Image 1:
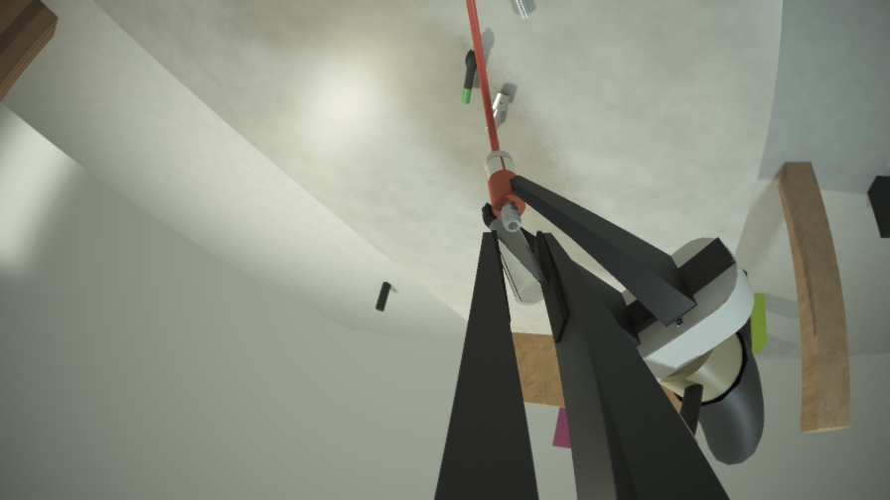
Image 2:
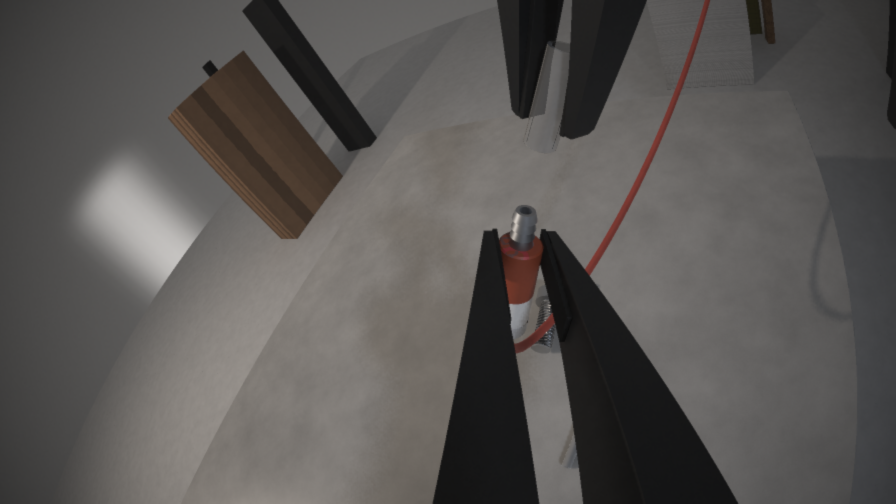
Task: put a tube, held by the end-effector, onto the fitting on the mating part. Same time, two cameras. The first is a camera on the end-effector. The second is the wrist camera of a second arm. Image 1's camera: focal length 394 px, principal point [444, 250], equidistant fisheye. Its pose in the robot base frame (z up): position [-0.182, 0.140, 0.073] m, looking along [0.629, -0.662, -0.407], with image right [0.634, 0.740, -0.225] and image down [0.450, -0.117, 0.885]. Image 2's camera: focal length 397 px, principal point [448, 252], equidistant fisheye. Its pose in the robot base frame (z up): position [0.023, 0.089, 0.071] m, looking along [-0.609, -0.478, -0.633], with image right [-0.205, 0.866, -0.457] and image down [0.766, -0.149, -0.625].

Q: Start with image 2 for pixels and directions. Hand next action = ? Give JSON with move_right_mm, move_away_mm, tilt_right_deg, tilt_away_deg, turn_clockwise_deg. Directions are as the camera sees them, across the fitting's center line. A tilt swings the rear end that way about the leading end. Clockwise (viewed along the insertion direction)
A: {"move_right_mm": -1.6, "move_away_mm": -14.0, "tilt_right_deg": -8, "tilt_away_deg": 7, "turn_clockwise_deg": 0}
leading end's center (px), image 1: [502, 227]
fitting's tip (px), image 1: [512, 225]
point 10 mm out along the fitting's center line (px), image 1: [516, 241]
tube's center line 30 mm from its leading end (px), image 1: [529, 286]
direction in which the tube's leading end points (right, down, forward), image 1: [-0.18, -0.65, 0.74]
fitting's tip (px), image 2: [525, 210]
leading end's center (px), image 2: [539, 143]
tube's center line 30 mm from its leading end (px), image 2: [564, 57]
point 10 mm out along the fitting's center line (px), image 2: [529, 183]
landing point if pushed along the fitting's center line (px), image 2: [533, 188]
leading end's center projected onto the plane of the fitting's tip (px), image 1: [497, 202]

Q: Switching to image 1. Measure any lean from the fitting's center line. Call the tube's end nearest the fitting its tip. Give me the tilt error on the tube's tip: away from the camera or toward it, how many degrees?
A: Toward the camera, 3°
